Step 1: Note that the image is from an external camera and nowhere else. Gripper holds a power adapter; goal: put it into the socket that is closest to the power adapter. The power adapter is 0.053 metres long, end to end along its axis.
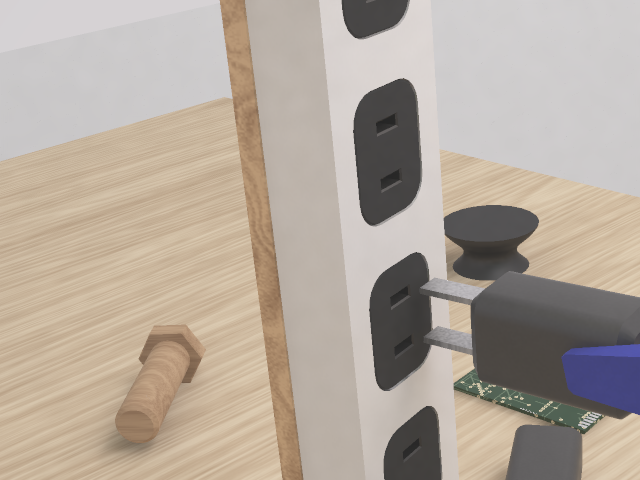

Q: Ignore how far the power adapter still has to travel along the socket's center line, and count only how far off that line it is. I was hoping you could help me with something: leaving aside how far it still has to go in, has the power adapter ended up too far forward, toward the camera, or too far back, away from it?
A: back

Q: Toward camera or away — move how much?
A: 7 mm toward the camera.

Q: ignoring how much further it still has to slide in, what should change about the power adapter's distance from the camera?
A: make it closer

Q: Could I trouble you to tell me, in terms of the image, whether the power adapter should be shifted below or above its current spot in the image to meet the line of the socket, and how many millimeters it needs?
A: Below, 4 mm
